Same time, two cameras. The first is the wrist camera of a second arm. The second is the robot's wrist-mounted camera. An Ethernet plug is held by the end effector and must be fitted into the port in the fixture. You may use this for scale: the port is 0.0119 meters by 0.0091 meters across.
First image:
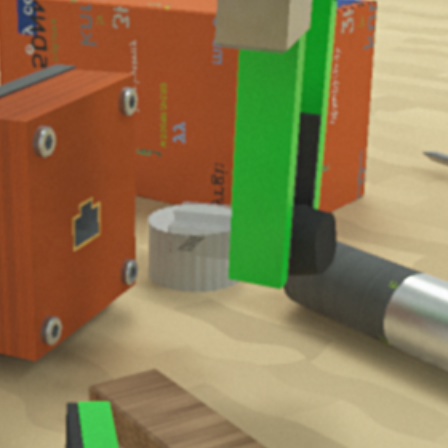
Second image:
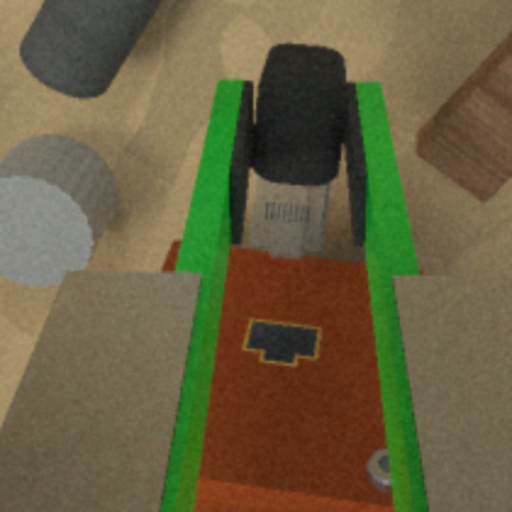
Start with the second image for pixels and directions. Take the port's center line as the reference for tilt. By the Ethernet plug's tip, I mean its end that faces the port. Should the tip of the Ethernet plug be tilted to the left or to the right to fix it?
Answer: The tip should be tilted to the right.
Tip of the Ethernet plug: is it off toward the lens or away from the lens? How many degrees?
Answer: Away from the lens, 4°
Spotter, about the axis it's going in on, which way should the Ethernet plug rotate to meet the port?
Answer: Clockwise
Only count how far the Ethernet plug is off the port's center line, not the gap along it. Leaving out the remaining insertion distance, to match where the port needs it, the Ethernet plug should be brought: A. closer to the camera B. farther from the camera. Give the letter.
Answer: B
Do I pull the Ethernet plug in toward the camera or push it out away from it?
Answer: Push it out away from the camera, 3 mm.
